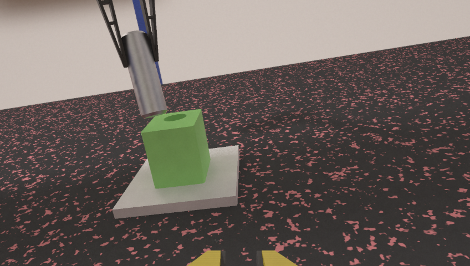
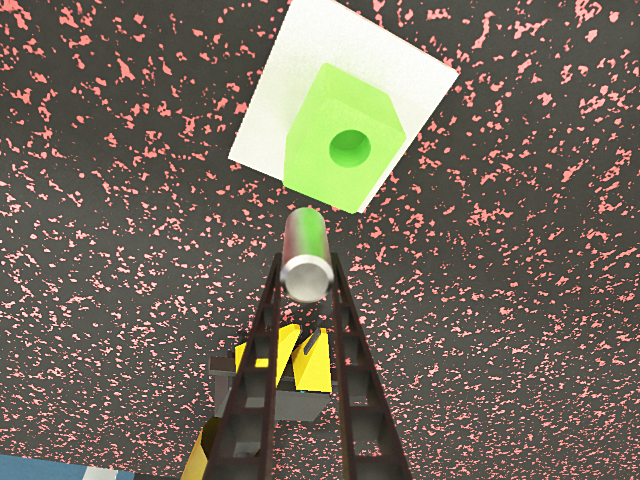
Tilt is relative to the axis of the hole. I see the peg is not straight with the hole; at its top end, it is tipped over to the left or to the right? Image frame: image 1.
It is tipped to the left.
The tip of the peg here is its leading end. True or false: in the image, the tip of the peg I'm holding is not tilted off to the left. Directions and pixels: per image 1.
True
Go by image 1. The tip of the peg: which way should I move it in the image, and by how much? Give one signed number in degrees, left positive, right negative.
2.4°
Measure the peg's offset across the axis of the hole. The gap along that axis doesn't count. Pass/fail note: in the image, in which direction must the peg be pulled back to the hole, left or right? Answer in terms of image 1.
Right
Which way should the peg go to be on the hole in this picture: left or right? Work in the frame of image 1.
right
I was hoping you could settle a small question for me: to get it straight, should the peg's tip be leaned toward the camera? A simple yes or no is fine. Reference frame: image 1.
No
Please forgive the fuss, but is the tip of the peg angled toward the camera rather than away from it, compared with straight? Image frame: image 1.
Yes
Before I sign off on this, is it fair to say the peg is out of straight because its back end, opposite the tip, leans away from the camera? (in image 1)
Yes
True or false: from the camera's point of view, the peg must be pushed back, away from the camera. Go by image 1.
True
